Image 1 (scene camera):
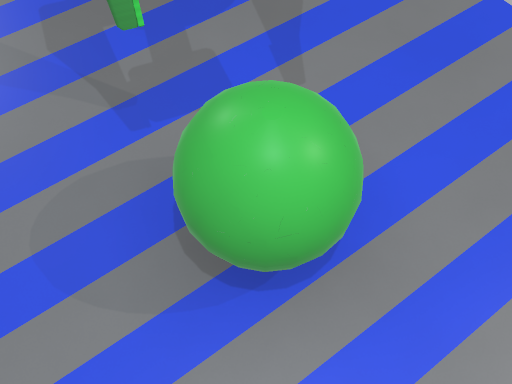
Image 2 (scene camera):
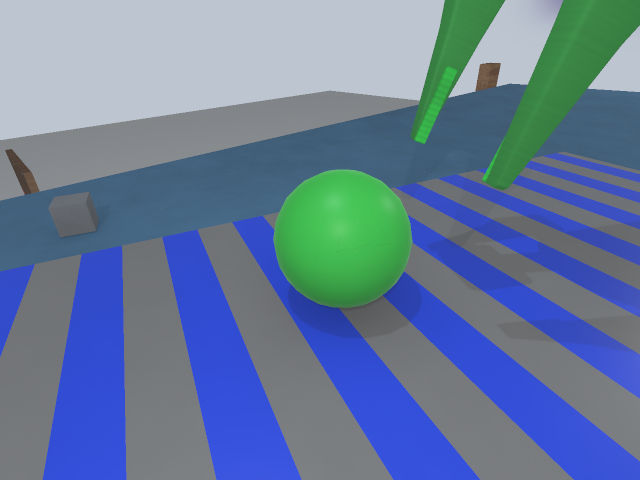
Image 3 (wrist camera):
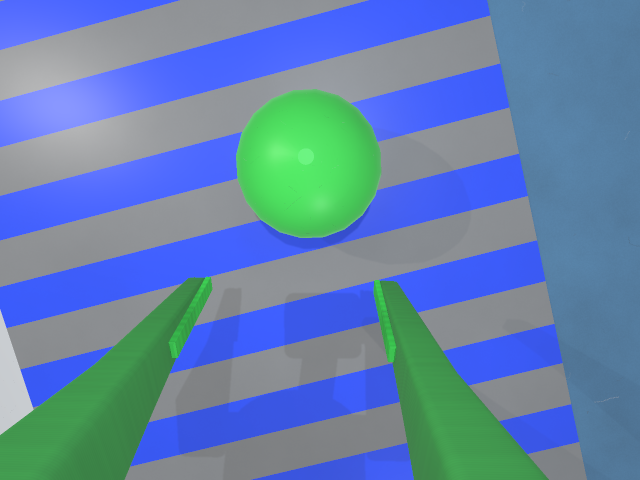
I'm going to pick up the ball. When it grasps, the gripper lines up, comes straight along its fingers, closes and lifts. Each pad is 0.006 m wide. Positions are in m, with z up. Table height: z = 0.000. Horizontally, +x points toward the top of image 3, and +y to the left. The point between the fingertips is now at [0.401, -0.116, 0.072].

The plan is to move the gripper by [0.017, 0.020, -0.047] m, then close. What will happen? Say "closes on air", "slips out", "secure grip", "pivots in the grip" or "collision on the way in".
collision on the way in

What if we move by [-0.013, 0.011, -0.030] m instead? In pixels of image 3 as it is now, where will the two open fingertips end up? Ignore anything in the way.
[208, 297] and [341, 299]

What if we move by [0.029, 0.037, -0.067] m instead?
[180, 206] and [291, 208]
